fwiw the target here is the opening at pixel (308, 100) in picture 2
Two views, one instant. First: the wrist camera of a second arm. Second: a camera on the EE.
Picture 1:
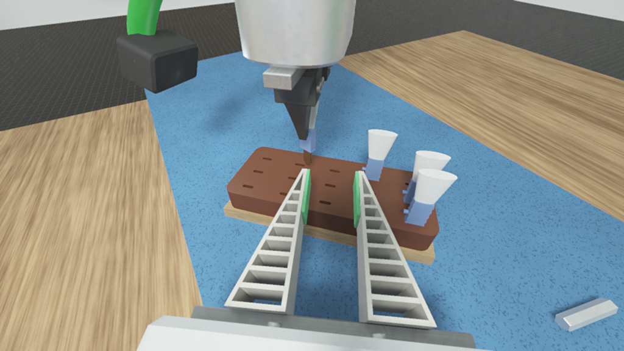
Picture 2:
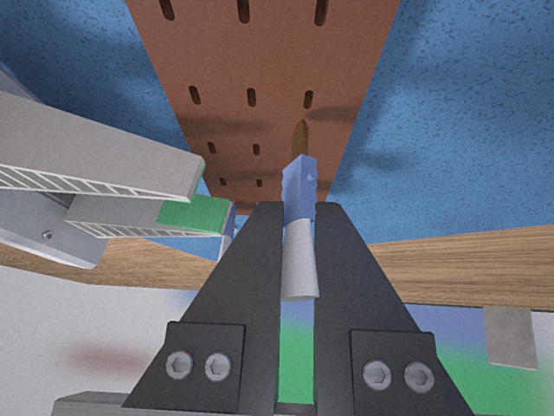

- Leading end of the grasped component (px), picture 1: (307, 164)
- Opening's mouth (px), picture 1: (300, 164)
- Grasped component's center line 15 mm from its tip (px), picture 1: (307, 149)
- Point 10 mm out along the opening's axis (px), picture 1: (299, 154)
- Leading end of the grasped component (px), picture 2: (300, 122)
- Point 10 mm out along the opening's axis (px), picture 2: (308, 127)
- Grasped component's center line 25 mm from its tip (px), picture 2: (298, 192)
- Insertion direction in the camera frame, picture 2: [0.04, -0.92, 0.38]
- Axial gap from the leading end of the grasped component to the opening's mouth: 3.1 mm
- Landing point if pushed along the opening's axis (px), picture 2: (300, 114)
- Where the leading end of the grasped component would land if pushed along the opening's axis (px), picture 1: (307, 167)
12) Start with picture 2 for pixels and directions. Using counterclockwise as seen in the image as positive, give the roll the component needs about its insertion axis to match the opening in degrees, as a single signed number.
26.9
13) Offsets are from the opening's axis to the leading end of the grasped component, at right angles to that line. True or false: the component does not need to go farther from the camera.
True
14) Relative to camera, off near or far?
Far
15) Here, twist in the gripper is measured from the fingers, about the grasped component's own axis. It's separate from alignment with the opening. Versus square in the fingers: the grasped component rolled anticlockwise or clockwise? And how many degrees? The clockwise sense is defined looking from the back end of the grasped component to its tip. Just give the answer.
Clockwise, 30.8°
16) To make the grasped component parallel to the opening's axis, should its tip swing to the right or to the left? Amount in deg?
Left, 0.6°
